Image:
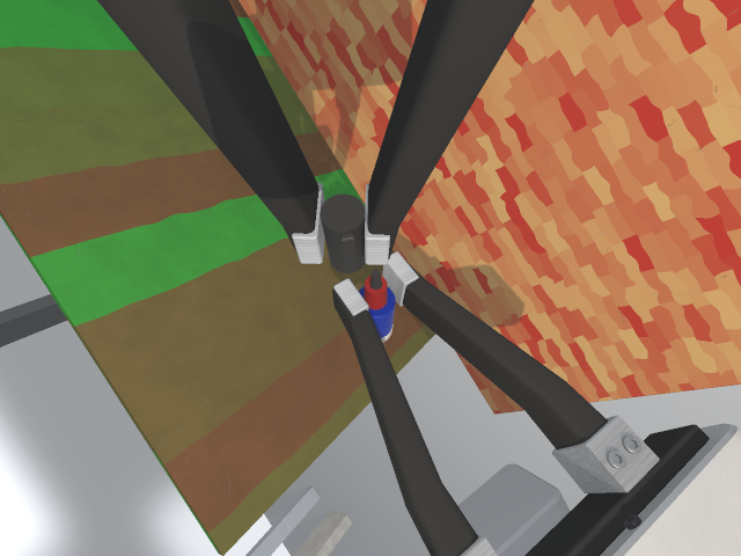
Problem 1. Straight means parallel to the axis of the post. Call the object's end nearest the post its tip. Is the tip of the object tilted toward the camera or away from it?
away
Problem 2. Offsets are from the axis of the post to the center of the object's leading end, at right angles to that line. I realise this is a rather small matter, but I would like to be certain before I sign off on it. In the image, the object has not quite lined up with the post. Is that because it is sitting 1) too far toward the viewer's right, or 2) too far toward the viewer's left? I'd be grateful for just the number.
2
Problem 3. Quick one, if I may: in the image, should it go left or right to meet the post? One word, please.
right
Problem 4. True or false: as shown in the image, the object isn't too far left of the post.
False
